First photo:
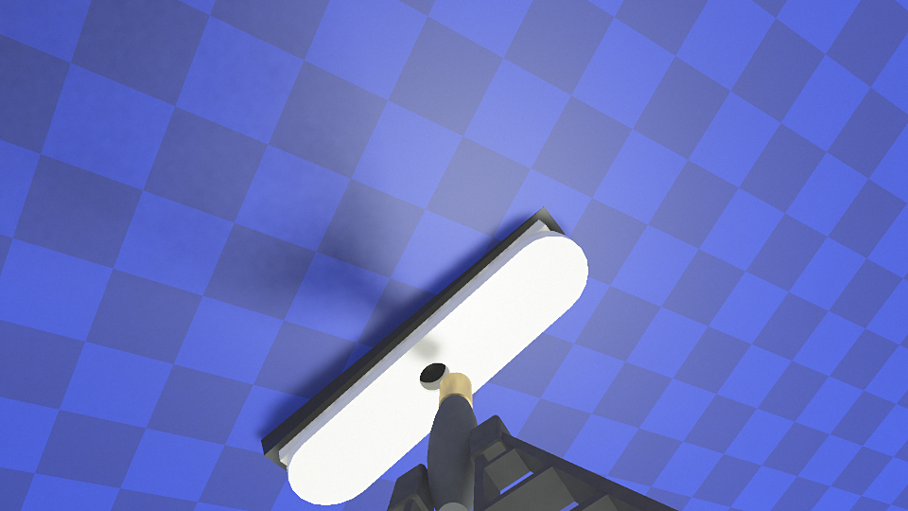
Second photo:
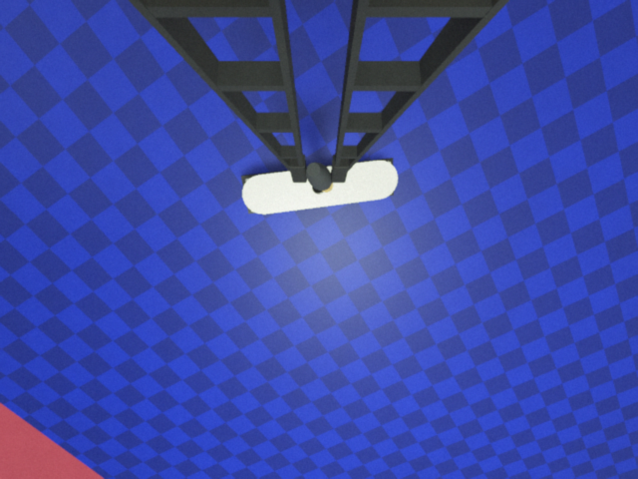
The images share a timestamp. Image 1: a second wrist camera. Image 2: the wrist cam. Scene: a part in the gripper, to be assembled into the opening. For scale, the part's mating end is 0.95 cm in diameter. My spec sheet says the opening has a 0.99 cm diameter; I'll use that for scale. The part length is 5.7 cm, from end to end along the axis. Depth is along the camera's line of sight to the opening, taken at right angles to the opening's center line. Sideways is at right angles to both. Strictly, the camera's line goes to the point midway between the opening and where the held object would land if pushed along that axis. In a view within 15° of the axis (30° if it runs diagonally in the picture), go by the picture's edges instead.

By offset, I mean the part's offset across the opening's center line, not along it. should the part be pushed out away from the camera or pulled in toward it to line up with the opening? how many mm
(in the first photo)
pushed out away from the camera, 3.3 mm

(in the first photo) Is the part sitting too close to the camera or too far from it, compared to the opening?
Too close

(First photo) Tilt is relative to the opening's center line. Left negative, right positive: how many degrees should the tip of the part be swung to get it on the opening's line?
-15°

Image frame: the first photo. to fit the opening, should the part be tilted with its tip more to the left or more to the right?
left

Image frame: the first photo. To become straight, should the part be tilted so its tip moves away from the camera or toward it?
It should be tilted so its tip moves toward the camera.

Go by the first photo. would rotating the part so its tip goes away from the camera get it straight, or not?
no
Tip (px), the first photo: [455, 385]
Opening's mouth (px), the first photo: [435, 377]
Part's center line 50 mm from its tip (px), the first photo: [453, 495]
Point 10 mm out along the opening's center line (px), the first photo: [445, 395]
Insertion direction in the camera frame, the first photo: [-0.32, -0.37, 0.87]
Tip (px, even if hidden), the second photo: [326, 185]
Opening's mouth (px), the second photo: [318, 187]
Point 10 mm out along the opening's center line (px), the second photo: [319, 189]
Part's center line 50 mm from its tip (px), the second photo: [315, 172]
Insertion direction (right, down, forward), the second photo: [-0.09, -0.32, 0.94]
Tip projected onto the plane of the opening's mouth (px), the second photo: [324, 183]
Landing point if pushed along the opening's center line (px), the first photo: [442, 363]
